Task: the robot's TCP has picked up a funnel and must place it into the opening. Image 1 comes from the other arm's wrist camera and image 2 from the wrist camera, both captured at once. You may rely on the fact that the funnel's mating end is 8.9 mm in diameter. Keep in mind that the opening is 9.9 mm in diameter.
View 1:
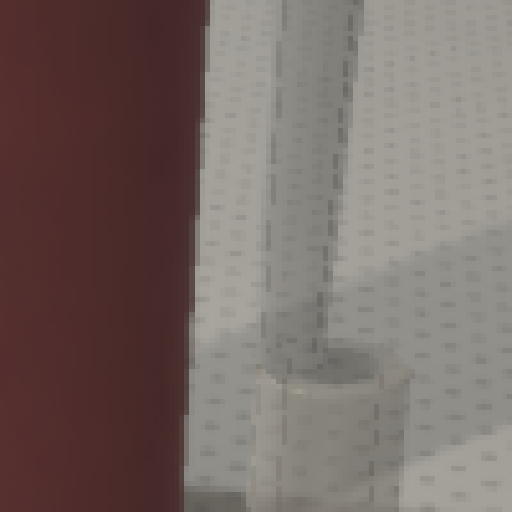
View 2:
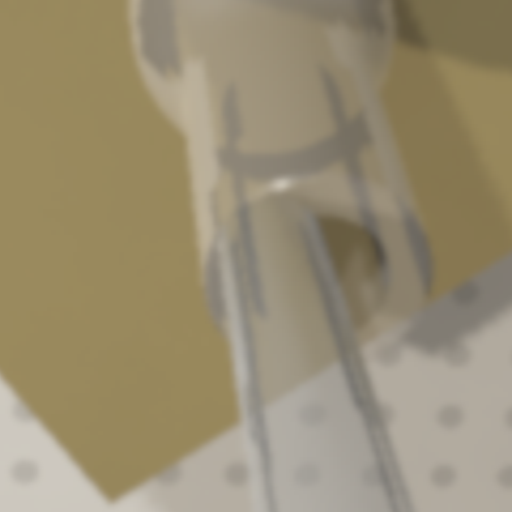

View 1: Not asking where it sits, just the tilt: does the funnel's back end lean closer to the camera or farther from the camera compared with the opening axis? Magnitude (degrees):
1.0° farther
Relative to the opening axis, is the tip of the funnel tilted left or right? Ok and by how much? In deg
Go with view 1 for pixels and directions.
0.7° left
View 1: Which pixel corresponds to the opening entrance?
[334, 365]
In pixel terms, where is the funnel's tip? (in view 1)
[288, 358]
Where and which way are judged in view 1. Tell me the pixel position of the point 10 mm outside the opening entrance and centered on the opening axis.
[341, 274]
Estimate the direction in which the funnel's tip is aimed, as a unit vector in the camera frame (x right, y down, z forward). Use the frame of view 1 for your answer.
[-0.03, 0.87, 0.49]
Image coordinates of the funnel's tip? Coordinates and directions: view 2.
[270, 243]
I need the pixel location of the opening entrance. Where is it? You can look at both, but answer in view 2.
[319, 279]
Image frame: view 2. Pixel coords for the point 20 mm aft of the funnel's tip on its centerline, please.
[303, 385]
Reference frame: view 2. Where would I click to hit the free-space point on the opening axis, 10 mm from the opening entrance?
[334, 347]
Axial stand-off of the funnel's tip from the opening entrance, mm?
0.7 mm
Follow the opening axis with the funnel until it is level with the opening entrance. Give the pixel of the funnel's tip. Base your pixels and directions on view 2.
[269, 239]
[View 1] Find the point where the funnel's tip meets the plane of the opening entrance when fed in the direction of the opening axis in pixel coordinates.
[288, 364]
